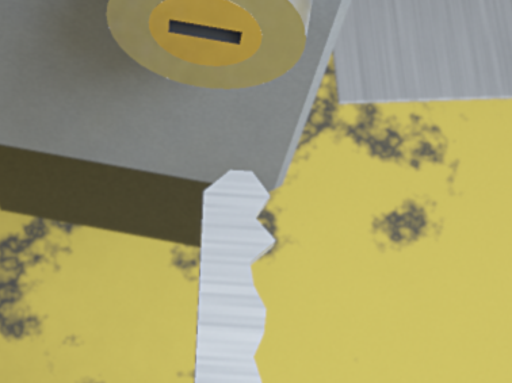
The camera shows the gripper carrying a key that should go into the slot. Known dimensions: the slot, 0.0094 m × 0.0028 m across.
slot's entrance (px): (204, 31)
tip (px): (240, 174)
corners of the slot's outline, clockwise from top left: (169, 18), (242, 31), (239, 44), (168, 32)
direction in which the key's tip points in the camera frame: [0.06, -0.96, 0.28]
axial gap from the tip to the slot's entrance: 19.3 mm
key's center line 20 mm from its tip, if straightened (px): (211, 330)
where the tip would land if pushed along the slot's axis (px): (265, 37)
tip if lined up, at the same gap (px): (177, 166)
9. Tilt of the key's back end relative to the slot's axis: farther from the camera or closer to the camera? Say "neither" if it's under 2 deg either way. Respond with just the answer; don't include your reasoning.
neither
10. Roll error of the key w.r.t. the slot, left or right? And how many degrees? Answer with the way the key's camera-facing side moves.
0 deg
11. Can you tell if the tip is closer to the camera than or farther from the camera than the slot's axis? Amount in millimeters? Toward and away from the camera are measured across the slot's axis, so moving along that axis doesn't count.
closer, 1.0 mm
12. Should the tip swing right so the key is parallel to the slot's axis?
yes
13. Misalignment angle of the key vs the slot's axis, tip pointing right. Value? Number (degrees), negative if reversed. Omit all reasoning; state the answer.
-7
